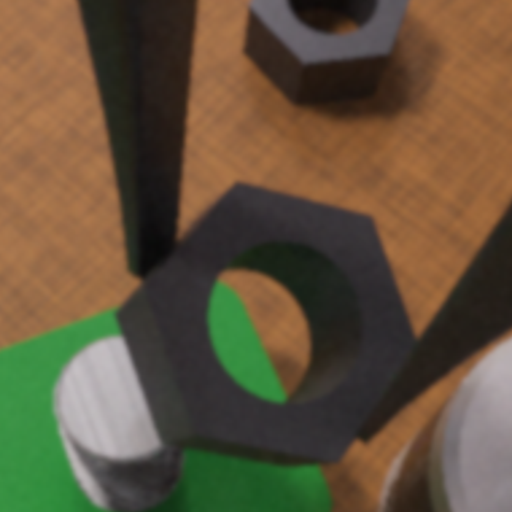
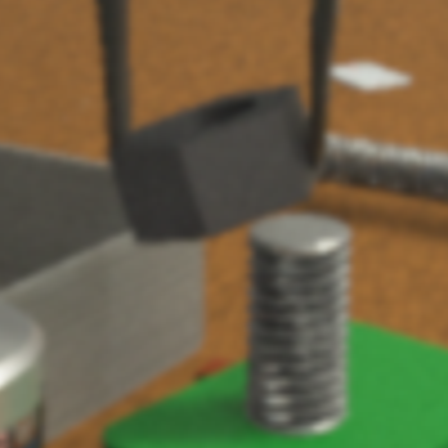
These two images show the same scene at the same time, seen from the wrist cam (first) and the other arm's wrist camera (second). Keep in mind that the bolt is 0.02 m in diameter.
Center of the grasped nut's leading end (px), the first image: [241, 342]
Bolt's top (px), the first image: [122, 396]
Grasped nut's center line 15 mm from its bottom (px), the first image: [281, 323]
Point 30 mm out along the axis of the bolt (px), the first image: [116, 318]
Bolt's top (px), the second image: [299, 230]
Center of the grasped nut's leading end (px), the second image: [232, 207]
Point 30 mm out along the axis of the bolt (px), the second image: [302, 75]
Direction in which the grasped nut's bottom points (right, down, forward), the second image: [0.28, 0.95, 0.15]
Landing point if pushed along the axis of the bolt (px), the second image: [232, 252]
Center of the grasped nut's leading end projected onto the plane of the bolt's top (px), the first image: [236, 362]
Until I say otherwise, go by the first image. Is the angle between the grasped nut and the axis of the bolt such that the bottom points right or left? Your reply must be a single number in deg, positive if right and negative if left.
-15.3
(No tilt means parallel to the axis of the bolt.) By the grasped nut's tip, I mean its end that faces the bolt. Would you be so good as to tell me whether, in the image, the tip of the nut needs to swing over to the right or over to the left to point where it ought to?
It needs to swing 15.3° over to the right.
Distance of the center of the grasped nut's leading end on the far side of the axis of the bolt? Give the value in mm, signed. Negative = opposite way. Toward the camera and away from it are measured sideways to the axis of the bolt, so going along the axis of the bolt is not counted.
+6.6
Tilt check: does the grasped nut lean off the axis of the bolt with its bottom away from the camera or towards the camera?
Away
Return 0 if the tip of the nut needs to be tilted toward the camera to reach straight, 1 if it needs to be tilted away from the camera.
0
